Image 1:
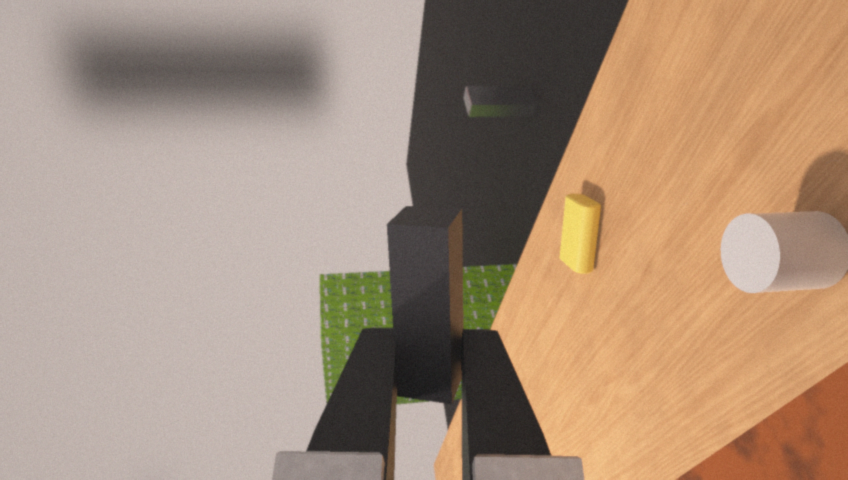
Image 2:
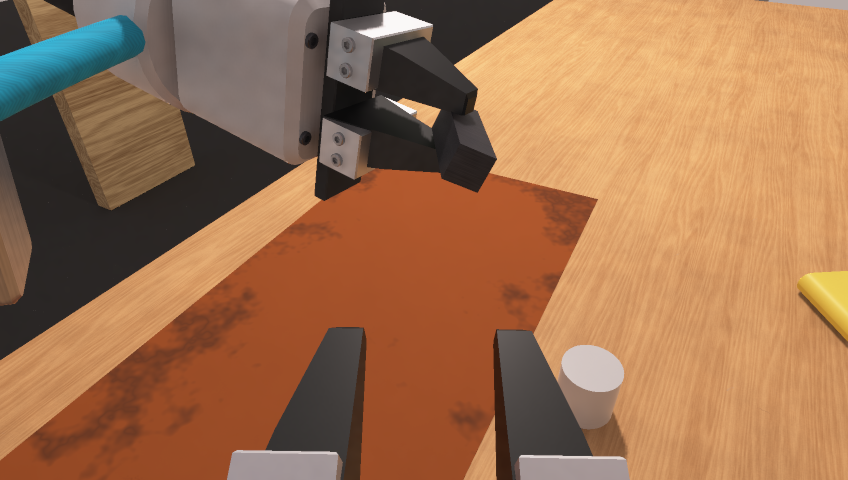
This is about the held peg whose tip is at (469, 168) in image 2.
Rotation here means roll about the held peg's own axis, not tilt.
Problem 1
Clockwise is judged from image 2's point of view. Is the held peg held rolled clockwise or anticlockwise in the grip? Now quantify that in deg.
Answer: 15° clockwise
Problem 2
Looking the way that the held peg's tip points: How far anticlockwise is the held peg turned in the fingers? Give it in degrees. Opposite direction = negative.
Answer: 15
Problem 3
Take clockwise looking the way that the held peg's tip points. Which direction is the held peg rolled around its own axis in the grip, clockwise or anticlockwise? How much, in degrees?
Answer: 15° anticlockwise
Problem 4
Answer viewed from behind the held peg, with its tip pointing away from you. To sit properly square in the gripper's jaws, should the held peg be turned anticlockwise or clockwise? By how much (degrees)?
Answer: 15° clockwise
